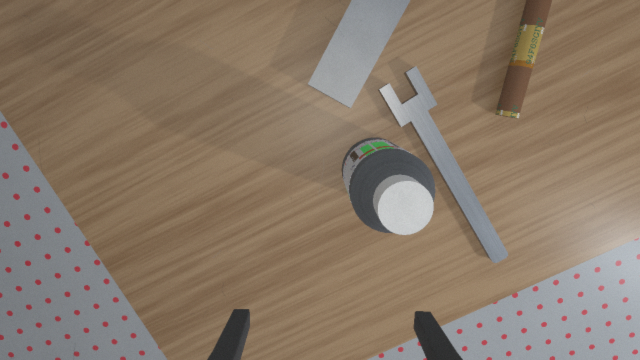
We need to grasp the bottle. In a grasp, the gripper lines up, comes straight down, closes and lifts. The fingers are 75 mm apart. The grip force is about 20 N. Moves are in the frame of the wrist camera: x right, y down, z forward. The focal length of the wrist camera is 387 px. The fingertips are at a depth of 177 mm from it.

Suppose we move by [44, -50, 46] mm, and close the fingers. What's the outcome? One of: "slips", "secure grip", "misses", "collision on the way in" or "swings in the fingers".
secure grip

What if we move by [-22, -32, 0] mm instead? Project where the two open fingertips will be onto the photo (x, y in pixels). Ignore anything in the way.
[201, 248] and [366, 251]

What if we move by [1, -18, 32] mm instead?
[262, 263] and [400, 265]

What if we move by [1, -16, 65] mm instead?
[270, 255] and [390, 257]

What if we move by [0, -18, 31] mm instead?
[260, 265] and [399, 267]
